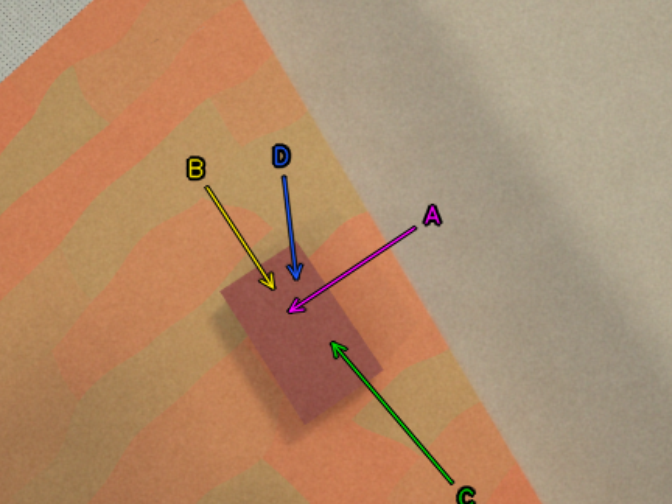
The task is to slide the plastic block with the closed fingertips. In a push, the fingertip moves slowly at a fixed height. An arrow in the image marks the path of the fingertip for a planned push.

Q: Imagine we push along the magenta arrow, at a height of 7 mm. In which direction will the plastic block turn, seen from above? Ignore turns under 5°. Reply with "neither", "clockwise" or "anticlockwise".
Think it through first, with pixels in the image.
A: The push goes from [414, 228] to [290, 311].
In the image, it goes mostly left.
The center of mass is at [302, 331].
The push's line passes above the center of mass.
Pushing left, above the center of mass, turns it counterclockwise.
Answer: anticlockwise
